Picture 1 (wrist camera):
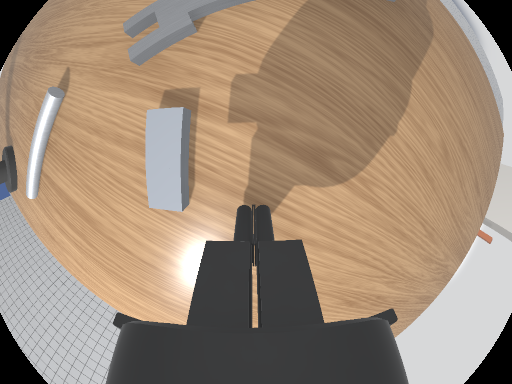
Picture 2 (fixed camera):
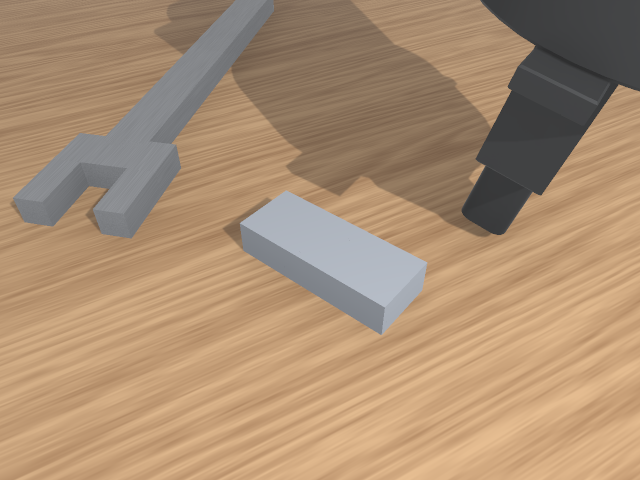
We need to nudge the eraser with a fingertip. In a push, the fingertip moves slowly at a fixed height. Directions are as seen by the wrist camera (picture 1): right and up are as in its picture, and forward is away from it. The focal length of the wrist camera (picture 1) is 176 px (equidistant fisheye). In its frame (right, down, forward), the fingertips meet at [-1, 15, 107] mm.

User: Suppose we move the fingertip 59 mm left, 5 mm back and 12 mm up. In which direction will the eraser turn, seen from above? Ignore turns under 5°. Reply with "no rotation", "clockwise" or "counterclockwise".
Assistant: clockwise

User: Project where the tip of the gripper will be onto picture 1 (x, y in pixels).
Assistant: [161, 195]

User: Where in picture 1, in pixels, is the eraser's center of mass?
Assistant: [167, 159]
